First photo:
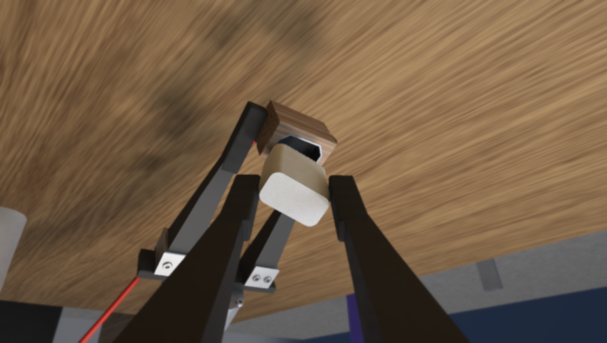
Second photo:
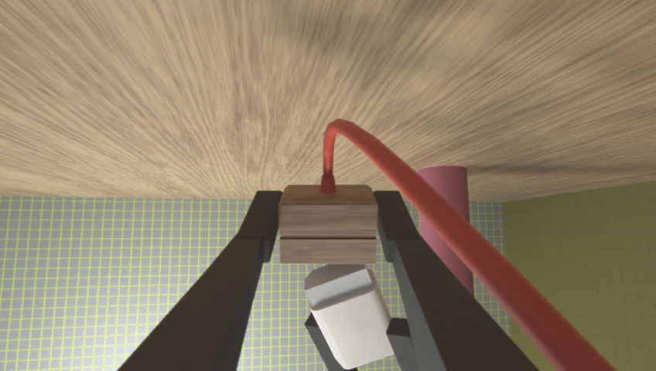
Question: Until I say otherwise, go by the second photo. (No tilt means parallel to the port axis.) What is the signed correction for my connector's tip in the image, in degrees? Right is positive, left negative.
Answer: 21°
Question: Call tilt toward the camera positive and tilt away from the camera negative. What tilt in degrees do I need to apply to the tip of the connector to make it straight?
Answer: -8°
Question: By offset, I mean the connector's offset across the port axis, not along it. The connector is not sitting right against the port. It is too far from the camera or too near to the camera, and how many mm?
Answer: Too near to the camera, by 4 mm.
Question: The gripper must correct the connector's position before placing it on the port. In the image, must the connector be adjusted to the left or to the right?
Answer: To the left
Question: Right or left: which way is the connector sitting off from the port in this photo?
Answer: right
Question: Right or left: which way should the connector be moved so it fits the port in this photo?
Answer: left
